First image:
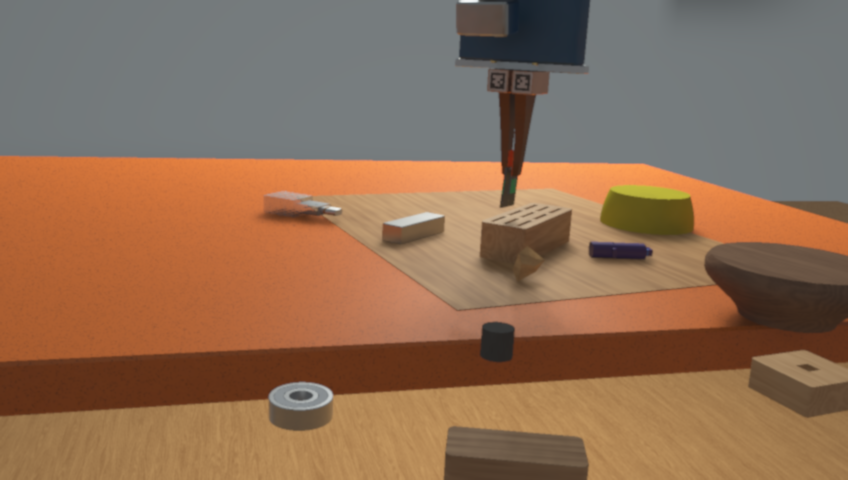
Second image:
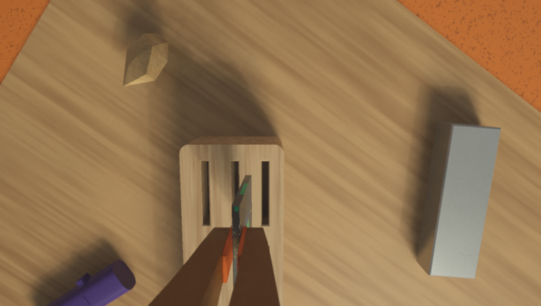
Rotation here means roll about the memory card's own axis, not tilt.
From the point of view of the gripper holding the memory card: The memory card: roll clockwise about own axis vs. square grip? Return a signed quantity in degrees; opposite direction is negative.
0
